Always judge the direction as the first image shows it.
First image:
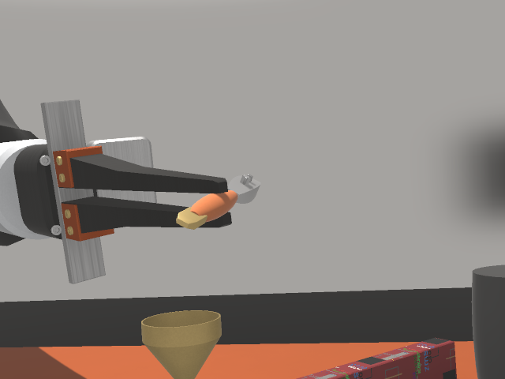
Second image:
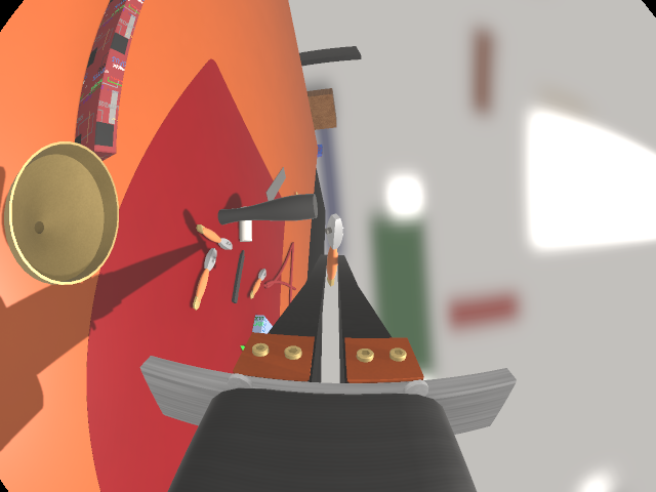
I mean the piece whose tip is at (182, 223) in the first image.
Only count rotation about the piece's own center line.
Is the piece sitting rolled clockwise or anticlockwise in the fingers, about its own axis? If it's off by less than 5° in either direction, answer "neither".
Clockwise
